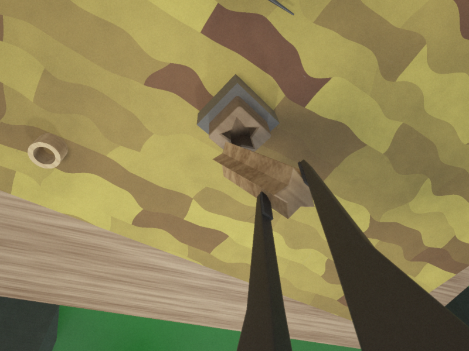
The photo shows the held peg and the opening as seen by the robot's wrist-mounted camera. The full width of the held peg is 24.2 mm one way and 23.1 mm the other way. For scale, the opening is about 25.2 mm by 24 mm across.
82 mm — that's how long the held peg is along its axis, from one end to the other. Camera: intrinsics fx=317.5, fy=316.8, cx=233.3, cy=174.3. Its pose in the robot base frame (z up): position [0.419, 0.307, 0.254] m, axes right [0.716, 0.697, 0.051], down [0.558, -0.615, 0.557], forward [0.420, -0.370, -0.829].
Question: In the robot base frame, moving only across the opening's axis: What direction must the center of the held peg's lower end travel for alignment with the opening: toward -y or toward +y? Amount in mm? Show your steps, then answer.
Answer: Move to the right ≈ 9.0 mm, along [0.64, 0.77, 0.00]
Move away from the viewer ≈ -9.3 mm, along [0.77, -0.64, 0.00]
y: 9.0 × 0.77 + -9.3 × -0.64 = 12.9 mm
So: +y, 12.9 mm

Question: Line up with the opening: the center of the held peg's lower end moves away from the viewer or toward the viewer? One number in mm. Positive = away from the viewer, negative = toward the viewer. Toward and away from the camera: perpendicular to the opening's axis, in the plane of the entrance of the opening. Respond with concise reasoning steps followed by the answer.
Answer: Leading end at (229, 158), opening at (240, 136)
Gap along the axis ≈ 13.0 mm
Pushed straight in, it lands at (228, 149)
Its miss has a component of 11.6 px away from the viewer
Scale that way ≈ 1.25 px/mm
Offset = 11.6 / 1.25 = 9.3 mm
So: -9.3

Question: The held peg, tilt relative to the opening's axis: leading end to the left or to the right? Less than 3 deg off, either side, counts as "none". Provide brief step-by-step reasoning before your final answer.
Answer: Leading end at (229, 158)
50 mm back along its center line: (264, 176)
If it were straight, that would be at (233, 205)
The difference has a component of 34.4 px to the right
At about 1.83 px/mm, that's 34.4 / 1.83 = 18.8 mm
Its rear end leans asin(18.8 / 50) = 22° that way, so its leading end points to the left
So: left

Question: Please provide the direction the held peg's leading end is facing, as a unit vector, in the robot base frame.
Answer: [-0.04, -0.46, -0.89]

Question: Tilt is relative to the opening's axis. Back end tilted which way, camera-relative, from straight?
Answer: Toward the camera.

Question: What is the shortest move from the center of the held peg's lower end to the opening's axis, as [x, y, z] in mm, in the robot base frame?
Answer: [-1.4, 12.9, 0.0]

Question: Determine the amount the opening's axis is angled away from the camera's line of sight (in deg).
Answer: 27 deg

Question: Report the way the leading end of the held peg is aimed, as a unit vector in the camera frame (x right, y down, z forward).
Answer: [-0.39, -0.24, 0.89]

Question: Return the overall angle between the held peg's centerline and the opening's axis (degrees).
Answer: 27 deg
